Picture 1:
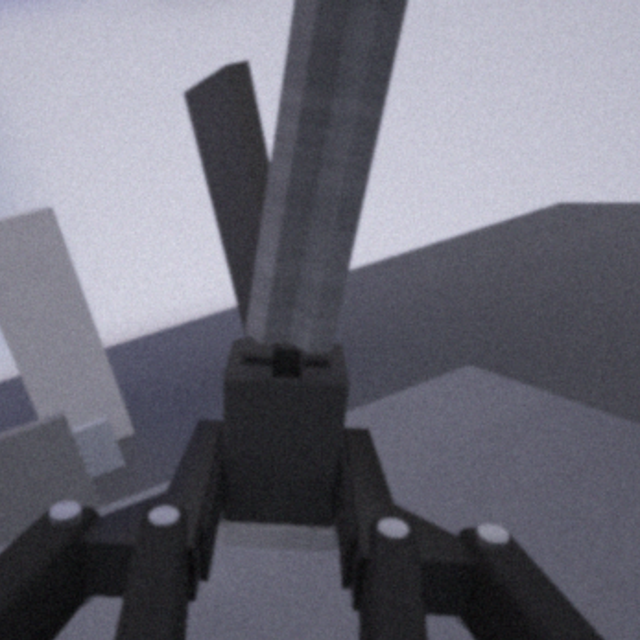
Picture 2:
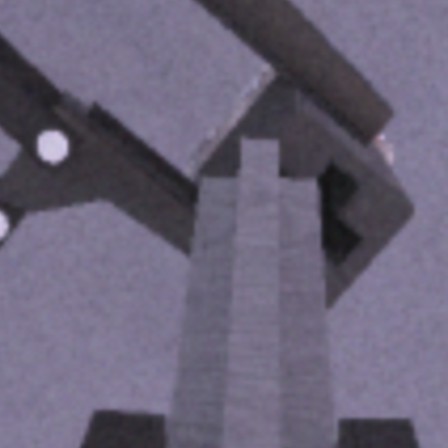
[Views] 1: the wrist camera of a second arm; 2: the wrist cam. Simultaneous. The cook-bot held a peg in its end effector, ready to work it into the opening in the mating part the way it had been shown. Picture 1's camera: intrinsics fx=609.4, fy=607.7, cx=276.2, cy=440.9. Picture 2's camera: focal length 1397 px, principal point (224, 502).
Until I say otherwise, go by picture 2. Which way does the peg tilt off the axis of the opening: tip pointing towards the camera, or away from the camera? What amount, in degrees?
towards, 4°

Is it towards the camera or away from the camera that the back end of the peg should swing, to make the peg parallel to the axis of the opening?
towards

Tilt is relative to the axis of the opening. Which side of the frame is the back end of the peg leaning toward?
Left

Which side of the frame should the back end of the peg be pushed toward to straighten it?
Right

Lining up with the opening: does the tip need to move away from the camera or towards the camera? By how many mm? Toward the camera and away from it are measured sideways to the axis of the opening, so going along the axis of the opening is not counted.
away, 7.9 mm

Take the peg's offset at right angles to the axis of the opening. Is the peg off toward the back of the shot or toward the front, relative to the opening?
Toward the front

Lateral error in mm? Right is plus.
-5.5 mm

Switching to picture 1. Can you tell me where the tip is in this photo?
(290, 335)

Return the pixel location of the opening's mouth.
(287, 360)

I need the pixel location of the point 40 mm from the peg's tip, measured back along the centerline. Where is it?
(341, 57)

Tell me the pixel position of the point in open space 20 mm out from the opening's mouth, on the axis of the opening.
(292, 250)

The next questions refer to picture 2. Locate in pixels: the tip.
(258, 195)

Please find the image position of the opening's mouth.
(308, 220)

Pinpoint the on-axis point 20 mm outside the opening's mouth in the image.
(324, 265)

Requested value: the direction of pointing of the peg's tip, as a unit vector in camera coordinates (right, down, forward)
[0.03, -0.55, 0.84]

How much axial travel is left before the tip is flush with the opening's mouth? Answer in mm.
8.0 mm

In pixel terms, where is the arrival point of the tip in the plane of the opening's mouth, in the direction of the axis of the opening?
(254, 179)

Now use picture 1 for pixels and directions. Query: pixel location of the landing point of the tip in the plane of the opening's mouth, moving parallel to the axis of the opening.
(288, 379)
